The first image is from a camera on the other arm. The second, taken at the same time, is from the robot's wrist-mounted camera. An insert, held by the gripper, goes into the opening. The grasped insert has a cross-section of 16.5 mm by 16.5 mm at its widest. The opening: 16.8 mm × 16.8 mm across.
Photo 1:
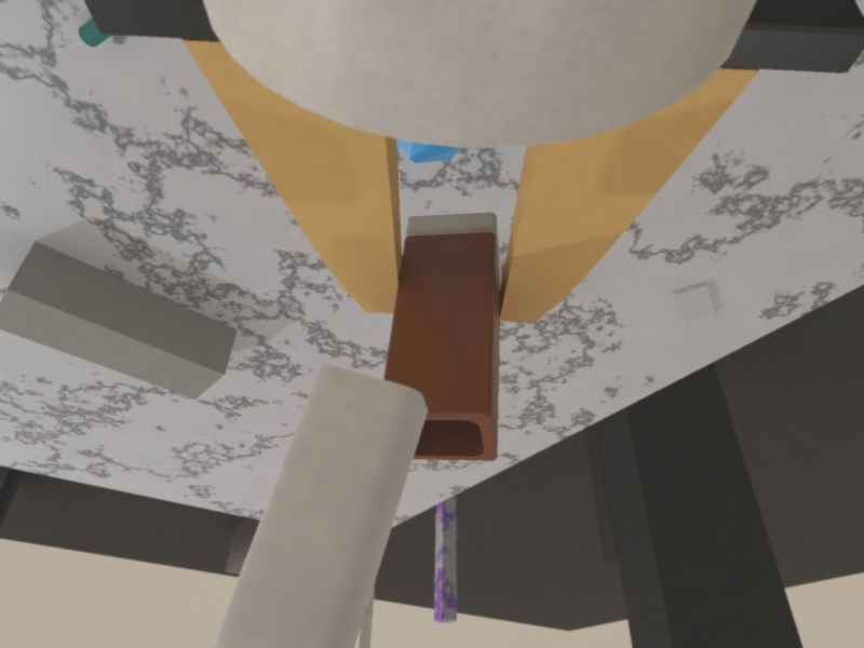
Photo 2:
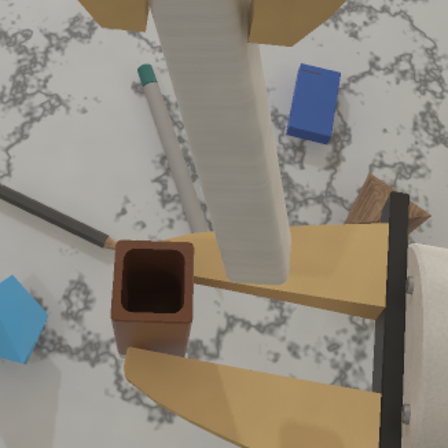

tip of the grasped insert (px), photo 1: (376, 389)
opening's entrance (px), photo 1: (440, 439)
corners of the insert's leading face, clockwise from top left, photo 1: (315, 360), (420, 390), (429, 414), (339, 388)
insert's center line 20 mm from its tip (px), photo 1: (332, 515)
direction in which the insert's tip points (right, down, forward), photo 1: [0.29, -0.90, 0.32]
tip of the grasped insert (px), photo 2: (259, 255)
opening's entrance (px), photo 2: (153, 280)
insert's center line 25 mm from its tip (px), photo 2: (246, 201)
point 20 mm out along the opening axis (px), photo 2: (153, 258)
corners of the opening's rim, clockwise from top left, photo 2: (124, 248), (185, 250), (184, 313), (119, 311)
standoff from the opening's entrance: 0.45 cm
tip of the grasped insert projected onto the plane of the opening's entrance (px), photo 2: (257, 260)
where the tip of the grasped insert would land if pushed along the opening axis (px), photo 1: (379, 365)

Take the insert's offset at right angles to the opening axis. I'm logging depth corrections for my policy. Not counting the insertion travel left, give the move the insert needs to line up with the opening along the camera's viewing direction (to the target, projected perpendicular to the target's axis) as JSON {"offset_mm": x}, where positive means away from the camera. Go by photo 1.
{"offset_mm": 25.8}

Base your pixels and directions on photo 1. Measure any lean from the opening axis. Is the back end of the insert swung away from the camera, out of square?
Yes

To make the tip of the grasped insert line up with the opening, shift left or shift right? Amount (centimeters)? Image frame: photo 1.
1.24 cm right

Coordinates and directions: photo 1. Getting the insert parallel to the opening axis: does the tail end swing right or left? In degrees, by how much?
11° right

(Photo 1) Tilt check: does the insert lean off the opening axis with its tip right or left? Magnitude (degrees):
11° right

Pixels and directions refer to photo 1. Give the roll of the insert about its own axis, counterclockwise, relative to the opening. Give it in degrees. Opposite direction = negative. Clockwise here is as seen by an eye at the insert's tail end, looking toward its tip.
-7

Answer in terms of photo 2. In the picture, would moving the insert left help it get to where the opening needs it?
Yes

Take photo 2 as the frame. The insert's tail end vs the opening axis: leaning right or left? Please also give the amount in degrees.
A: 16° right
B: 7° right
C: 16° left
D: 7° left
C

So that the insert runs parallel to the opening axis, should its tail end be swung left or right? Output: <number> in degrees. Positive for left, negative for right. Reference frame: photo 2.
-16
